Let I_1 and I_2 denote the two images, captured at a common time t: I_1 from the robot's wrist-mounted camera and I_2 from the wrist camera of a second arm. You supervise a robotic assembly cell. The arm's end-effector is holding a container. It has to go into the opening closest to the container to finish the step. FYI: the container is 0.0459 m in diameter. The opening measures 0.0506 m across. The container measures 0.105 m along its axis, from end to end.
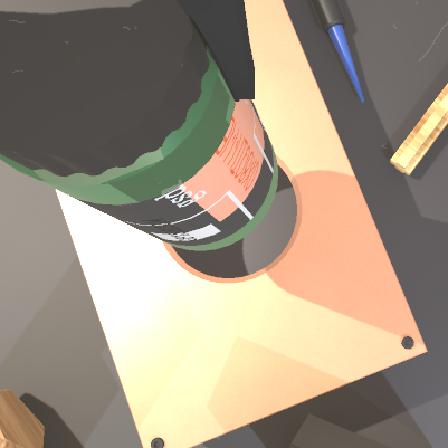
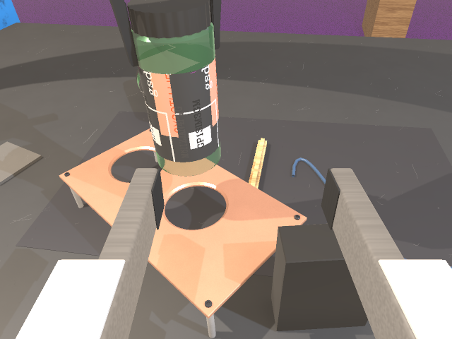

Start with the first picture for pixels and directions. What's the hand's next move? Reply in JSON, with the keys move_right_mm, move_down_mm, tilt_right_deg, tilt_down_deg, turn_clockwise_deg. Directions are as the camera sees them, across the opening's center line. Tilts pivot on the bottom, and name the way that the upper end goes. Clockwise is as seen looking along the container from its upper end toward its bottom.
{"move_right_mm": -0.8, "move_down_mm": 1.6, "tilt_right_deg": 0, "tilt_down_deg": 0, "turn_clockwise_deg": 0}
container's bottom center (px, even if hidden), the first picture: x=204, y=177
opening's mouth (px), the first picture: x=229, y=210
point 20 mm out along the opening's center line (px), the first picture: x=218, y=199
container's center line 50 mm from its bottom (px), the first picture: x=156, y=128
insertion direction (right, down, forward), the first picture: [0.02, 0.15, 0.99]
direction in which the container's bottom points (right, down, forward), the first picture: [0.03, 0.15, 0.99]
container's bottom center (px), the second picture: x=189, y=157
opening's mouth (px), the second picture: x=195, y=204
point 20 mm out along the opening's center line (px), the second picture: x=192, y=186
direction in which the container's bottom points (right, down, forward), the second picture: [0.04, 0.76, 0.64]
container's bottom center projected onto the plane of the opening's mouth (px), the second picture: x=195, y=202
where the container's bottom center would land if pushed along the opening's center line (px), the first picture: x=231, y=205
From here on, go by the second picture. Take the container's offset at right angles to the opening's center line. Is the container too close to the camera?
No.
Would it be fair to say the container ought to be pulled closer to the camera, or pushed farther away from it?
pulled
